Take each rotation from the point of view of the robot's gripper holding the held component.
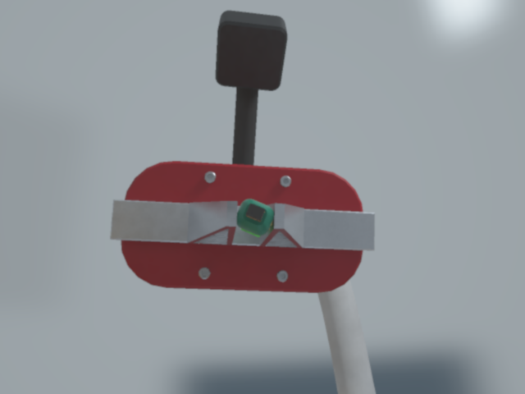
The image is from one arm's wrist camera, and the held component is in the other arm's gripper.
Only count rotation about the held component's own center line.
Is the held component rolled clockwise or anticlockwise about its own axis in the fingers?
anticlockwise
